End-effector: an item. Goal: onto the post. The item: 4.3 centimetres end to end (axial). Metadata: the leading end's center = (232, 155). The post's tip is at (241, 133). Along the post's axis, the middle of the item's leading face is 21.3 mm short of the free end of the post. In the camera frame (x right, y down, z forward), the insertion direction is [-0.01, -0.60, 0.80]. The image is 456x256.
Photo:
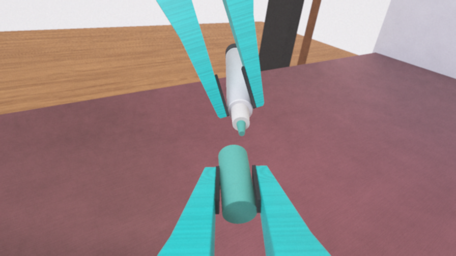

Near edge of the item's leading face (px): (231, 144)
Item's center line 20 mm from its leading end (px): (235, 179)
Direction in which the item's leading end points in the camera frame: [-0.07, -0.59, 0.80]
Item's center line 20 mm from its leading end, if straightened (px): (233, 179)
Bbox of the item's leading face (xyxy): [218, 144, 247, 166]

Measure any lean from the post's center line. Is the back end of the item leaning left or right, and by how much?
Right, 3°

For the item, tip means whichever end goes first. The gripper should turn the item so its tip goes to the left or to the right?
So the tip goes to the right.
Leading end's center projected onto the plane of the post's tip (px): (231, 134)
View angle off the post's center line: 38°
